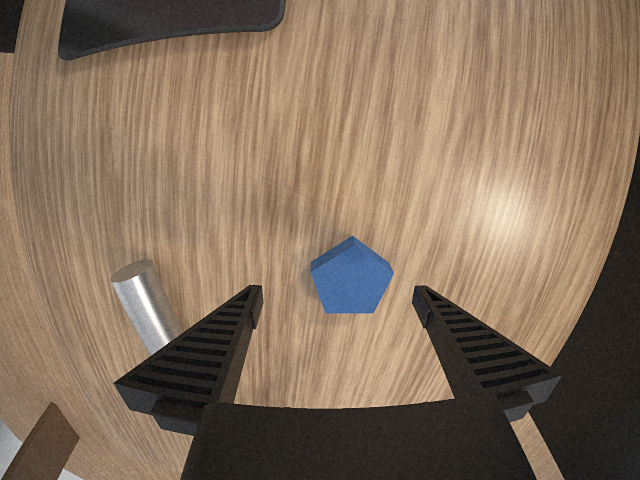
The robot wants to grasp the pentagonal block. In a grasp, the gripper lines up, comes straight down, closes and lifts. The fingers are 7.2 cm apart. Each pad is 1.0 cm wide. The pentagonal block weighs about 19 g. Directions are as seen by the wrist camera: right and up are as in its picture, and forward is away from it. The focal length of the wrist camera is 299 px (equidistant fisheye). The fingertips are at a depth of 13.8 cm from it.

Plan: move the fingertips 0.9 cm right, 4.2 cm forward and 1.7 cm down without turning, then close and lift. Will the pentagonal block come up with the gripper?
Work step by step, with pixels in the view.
Open fingertips: (291, 309) and (405, 308)
Their height above the table: 1.0 cm
Way in: clear.
The fingers overlap it by 0.3 cm from their tips.
Width at the pads: 3.2 cm
Once gripped, the pads press on it about 20° from head-on.
Weight: about 19 g
Center of mass: (350, 279), 1.8 cm horizontally from the middle of where it's gripped
The pads can hold that.
Answer: Yes.

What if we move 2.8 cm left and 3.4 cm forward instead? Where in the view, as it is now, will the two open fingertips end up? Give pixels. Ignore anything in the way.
(228, 282) and (349, 284)
